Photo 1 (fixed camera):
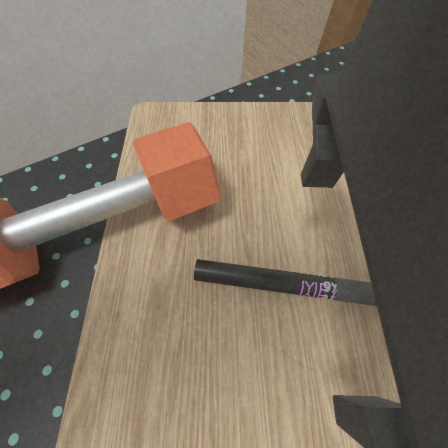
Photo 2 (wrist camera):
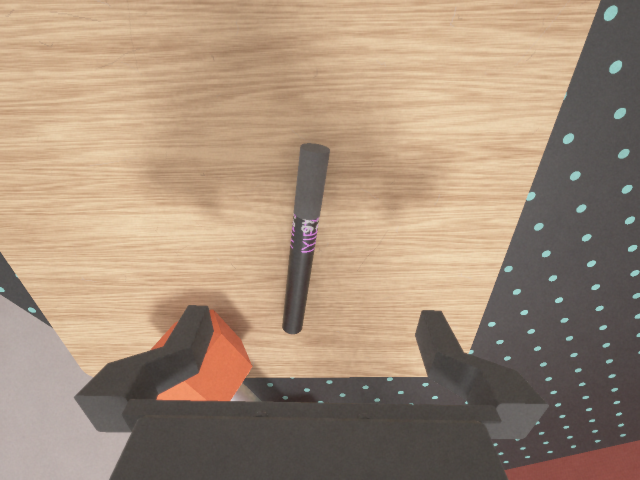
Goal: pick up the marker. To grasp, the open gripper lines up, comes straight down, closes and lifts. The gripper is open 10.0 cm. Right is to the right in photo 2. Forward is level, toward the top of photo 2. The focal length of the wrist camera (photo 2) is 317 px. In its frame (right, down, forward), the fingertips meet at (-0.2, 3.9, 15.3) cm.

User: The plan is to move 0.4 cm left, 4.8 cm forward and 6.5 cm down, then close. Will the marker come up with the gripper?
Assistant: Yes.

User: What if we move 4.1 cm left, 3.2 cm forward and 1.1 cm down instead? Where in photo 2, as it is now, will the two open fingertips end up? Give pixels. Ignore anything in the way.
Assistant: (115, 250) and (334, 255)

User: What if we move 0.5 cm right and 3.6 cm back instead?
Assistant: (232, 366) and (415, 369)

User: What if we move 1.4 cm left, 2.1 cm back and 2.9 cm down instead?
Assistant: (209, 306) and (376, 310)

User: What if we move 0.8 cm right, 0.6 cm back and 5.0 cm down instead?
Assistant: (248, 265) and (408, 269)

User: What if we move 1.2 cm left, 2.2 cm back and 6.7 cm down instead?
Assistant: (228, 269) and (371, 272)

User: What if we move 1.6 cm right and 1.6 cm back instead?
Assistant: (249, 341) and (444, 345)

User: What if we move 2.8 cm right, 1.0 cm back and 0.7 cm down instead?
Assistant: (273, 322) and (465, 326)

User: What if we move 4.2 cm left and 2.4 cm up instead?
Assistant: (94, 363) and (333, 367)
